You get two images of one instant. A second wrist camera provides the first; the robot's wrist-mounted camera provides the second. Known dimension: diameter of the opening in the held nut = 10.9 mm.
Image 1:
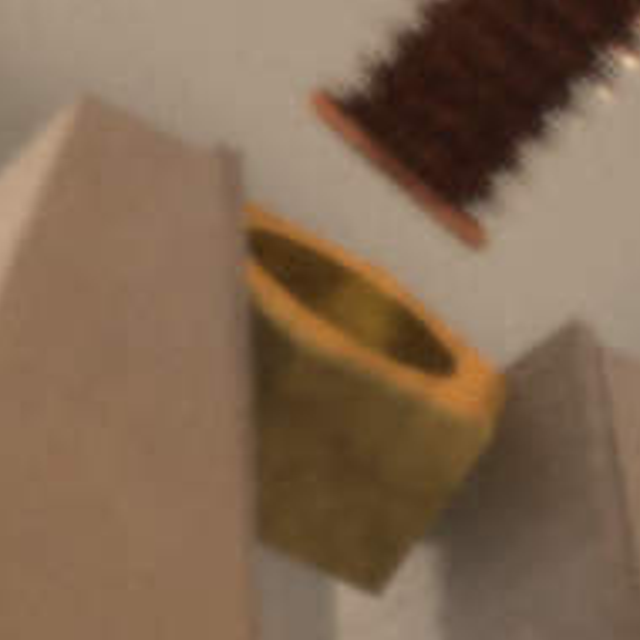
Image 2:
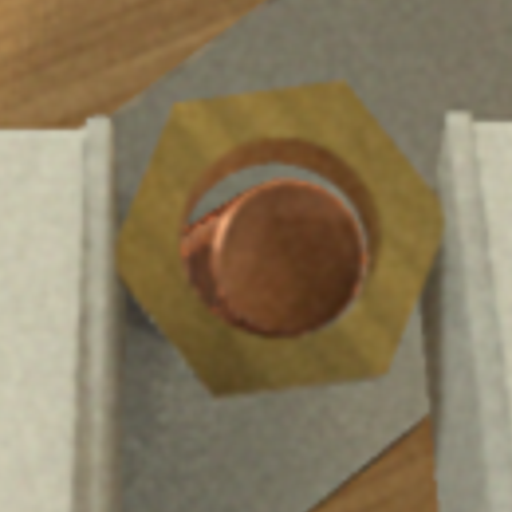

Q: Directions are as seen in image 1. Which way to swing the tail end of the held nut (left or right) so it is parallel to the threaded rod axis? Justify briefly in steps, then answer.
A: Leading end at [349, 301]
10 mm back along its center line: [225, 489]
If it were straight, that would be at [195, 476]
The difference has a component of 31.5 px right
At about 23.21 px/mm, that's 31.5 / 23.21 = 1.4 mm
Its tail end leans asin(1.4 / 10) = 8° that way, so its leading end points left
Final answer: Left
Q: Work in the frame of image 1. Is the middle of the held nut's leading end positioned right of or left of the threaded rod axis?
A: Right
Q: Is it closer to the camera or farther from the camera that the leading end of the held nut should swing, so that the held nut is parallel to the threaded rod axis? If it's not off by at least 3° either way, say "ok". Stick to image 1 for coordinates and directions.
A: Farther
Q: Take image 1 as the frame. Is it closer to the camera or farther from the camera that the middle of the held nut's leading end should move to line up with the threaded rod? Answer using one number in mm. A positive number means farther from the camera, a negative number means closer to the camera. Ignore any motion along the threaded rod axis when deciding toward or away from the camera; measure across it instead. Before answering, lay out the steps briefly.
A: Image 1: leading end at [349, 301], threaded rod at [391, 177]
Image 2: leading end at [274, 256], threaded rod at [291, 256]
Let g be the gap along the axis, d the offset away from image 1's camera, and s the offset to the right in image 1
s ≈ 2.1 mm
In image 1 it looks 5.0 mm out along the axis: 1.0 g - 0.05 d = 5.0
In image 2 it looks -0.4 mm across the axis (down is positive): -0.97 d + 0.23 s = -0.4
Solving: g = 5.0 mm, d = 0.9 mm
Final answer: -0.9
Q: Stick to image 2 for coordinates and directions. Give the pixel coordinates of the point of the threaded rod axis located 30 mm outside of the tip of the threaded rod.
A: [447, 198]
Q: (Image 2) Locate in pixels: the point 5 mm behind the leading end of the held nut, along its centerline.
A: [277, 245]
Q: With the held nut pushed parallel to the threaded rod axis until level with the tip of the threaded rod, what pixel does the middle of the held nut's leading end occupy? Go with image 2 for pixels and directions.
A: [256, 263]
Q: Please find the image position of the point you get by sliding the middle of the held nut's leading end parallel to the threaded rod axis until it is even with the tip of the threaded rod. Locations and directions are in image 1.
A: [430, 209]
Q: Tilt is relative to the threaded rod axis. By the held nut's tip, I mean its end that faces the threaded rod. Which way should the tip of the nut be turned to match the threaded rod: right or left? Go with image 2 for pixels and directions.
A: Left
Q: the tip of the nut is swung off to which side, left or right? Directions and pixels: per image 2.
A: right
